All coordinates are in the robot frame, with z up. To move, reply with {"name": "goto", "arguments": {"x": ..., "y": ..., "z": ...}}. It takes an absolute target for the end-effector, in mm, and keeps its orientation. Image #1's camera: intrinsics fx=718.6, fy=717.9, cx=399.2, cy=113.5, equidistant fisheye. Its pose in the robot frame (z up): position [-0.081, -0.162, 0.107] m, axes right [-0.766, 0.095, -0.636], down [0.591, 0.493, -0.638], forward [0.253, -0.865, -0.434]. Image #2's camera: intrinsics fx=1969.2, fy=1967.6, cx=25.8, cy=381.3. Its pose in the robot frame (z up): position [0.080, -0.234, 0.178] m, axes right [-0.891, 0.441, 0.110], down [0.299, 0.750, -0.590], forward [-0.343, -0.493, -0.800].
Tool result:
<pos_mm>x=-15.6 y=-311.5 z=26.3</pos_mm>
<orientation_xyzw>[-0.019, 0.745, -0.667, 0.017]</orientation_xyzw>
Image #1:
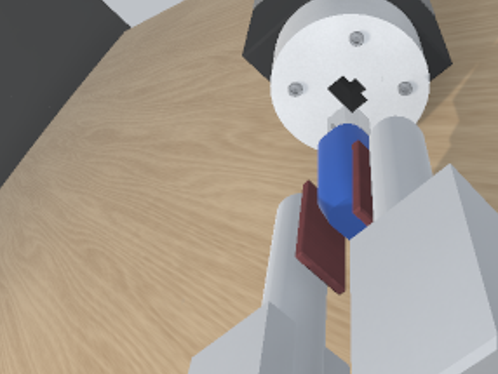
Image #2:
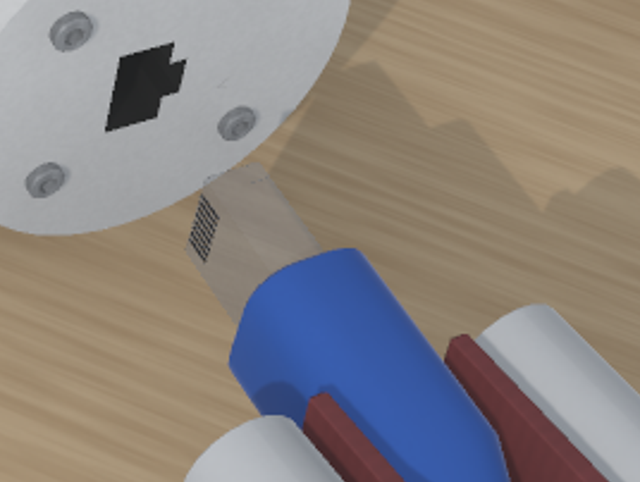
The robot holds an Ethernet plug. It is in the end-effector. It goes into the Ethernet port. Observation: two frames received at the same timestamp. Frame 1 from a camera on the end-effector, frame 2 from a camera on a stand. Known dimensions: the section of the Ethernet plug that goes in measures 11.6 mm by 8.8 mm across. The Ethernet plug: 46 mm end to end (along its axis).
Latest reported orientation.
[-0.019, 0.745, -0.667, 0.017]
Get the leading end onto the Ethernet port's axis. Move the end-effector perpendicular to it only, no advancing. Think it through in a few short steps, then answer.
Now at x=-15.6 y=-311.5 z=26.3
Move by x=-0.1 y=0.0 z=-0.1
x: -15.6 - 0.1 = -15.7
y: -311.5 + 0.0 = -311.5
z: 26.3 - 0.1 = 26.2
Answer: {"name": "goto", "arguments": {"x": -15.7, "y": -311.5, "z": 26.2}}
